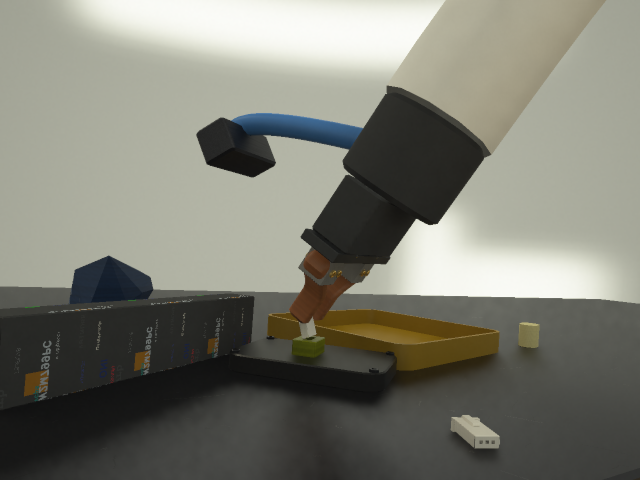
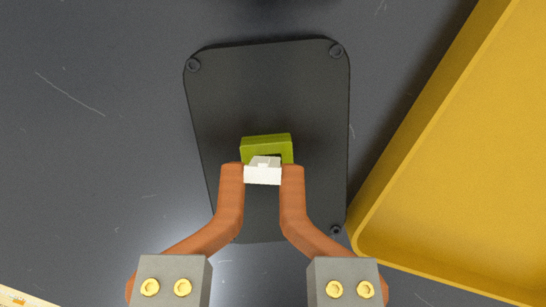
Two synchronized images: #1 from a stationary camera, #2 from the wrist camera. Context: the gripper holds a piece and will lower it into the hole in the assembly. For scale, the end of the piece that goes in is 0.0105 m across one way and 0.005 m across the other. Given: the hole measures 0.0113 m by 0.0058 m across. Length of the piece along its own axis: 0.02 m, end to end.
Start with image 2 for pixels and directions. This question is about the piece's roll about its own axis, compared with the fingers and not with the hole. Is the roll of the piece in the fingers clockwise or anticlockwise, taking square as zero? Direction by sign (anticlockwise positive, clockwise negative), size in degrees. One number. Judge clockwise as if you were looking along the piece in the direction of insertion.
-1
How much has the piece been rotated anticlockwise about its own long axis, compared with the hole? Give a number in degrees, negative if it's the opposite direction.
-8
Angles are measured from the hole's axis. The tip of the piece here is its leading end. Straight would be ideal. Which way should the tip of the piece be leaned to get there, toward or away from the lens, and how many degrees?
Toward the lens, 16°
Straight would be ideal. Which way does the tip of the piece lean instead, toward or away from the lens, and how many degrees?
Away from the lens, 16°
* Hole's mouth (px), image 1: [309, 338]
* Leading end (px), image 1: [309, 336]
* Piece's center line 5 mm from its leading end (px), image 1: [307, 328]
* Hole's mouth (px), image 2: [267, 160]
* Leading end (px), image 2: [266, 162]
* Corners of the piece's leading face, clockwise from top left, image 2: [253, 155], [280, 156], [280, 169], [253, 168]
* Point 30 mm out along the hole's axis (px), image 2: [267, 207]
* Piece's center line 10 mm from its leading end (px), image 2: [264, 168]
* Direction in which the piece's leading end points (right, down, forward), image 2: [0.05, -0.19, 0.98]
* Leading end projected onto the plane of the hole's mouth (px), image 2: [266, 161]
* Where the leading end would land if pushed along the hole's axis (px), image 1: [309, 338]
